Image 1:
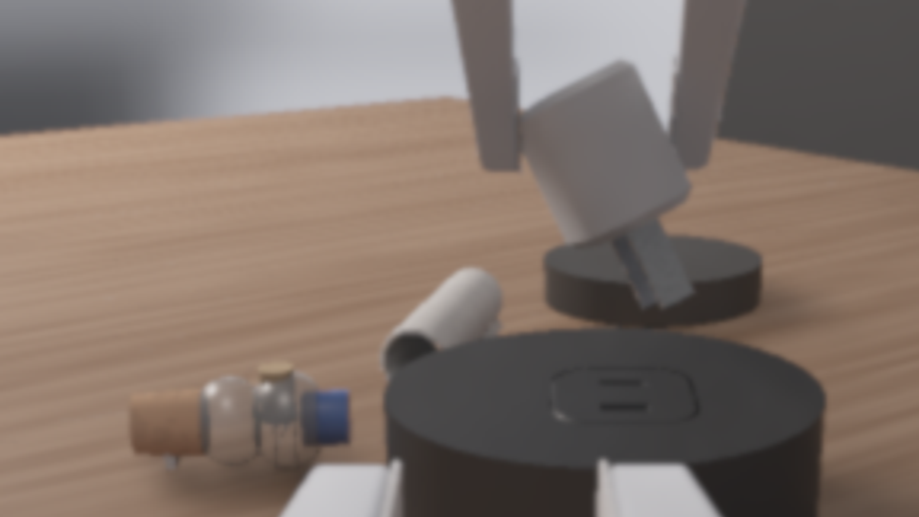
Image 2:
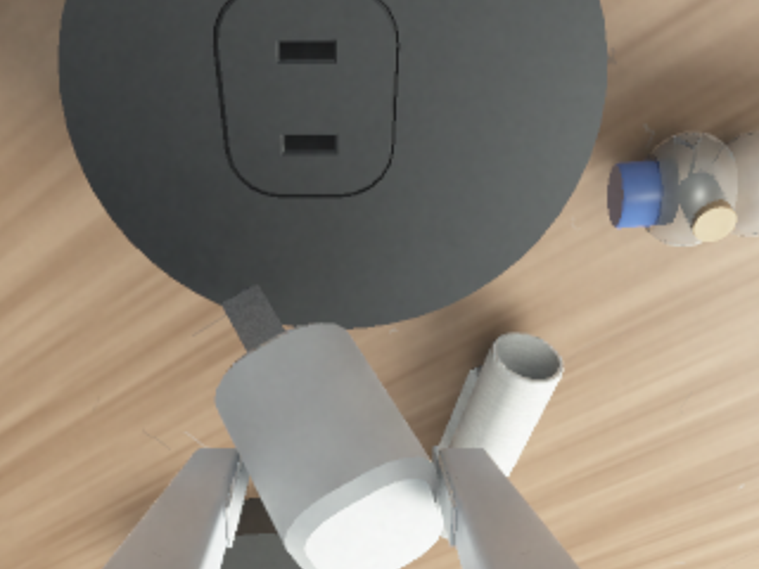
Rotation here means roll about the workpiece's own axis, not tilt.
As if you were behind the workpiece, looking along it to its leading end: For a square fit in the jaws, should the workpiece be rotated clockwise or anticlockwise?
Clockwise
